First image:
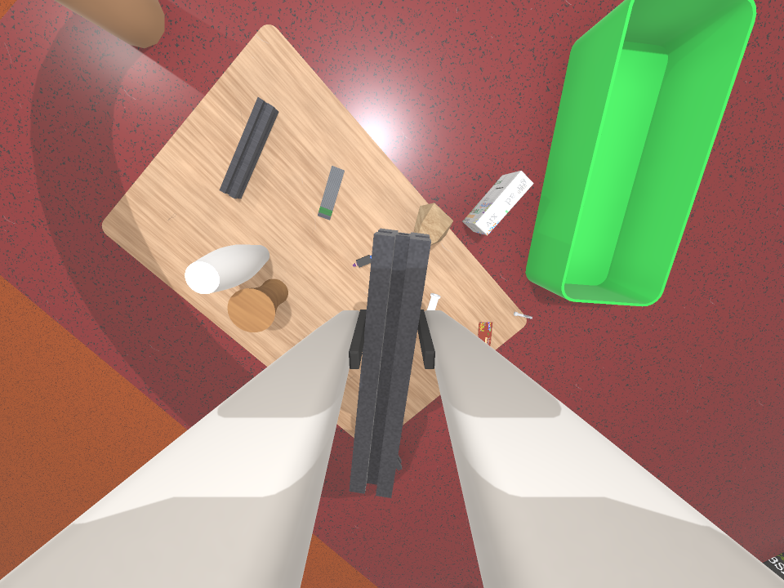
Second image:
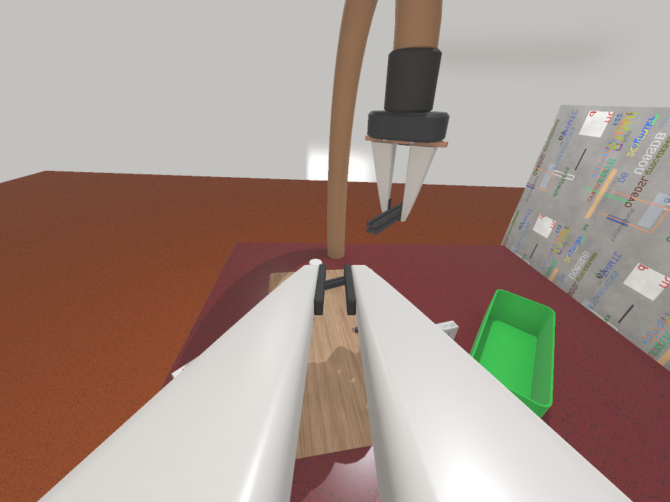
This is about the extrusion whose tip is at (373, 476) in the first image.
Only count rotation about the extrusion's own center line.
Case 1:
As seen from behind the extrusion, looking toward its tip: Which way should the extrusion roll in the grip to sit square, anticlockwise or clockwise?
anticlockwise

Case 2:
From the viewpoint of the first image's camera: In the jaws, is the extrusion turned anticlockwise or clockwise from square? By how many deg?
clockwise, 5 degrees

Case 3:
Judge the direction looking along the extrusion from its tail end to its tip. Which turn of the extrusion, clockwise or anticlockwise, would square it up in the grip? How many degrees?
anticlockwise, 5 degrees

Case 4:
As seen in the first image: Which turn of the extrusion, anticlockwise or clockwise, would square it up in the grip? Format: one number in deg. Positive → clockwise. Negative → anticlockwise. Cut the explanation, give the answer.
-5

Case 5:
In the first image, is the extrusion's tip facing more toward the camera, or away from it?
away
